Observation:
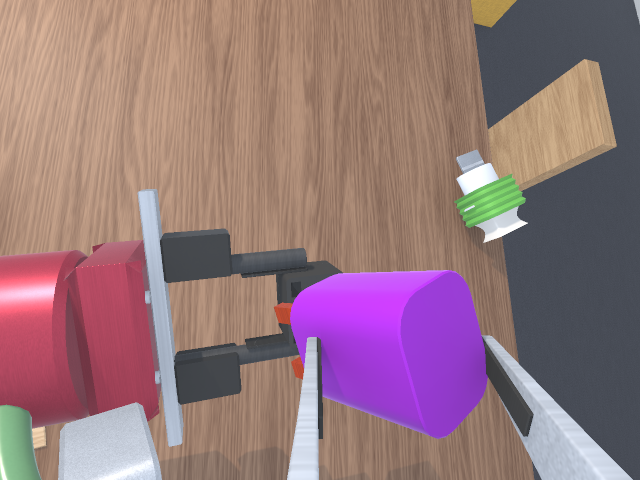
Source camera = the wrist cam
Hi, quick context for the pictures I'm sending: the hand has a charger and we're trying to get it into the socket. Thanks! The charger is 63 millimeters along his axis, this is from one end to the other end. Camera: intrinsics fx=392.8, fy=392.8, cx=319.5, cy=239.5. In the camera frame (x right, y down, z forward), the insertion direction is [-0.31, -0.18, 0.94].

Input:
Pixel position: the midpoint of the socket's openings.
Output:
[317, 309]
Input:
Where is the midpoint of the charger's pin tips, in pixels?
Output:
[307, 329]
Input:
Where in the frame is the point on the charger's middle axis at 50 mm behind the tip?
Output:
[408, 344]
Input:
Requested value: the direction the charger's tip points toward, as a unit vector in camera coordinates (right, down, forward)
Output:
[-0.61, 0.09, 0.79]
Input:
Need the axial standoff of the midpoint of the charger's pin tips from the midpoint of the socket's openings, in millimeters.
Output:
23.4 mm
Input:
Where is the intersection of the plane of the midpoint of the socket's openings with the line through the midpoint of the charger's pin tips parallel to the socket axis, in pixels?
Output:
[293, 308]
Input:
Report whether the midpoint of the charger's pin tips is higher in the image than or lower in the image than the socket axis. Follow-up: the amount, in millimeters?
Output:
Higher, 2.0 mm
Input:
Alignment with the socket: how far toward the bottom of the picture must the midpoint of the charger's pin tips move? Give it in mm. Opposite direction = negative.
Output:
2.0
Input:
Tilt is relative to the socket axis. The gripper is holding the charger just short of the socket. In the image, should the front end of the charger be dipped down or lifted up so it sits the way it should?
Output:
up
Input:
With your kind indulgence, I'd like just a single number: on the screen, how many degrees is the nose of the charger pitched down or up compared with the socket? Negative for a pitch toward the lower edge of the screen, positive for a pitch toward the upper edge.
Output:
-13°
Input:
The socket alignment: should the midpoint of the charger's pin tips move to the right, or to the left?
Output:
Right
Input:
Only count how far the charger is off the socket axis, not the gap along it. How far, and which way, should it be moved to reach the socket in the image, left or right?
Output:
11.4 mm right
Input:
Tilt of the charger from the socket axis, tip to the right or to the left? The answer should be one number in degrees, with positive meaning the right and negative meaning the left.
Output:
-21
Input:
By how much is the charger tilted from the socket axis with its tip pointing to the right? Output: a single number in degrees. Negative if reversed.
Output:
-21
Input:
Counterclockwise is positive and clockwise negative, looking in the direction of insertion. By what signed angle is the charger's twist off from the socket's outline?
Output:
+11°
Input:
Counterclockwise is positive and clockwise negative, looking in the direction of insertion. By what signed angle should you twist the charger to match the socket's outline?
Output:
-11°
